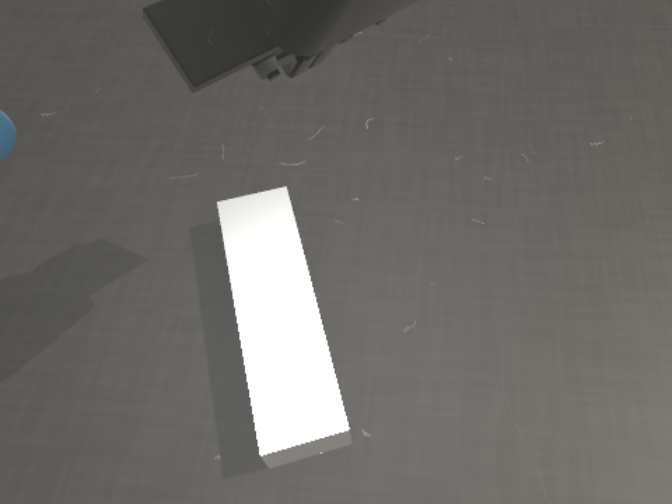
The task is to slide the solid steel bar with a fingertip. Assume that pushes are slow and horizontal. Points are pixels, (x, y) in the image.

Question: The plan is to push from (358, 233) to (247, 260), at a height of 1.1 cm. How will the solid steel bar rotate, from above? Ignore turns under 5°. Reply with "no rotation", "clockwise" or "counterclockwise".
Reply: counterclockwise
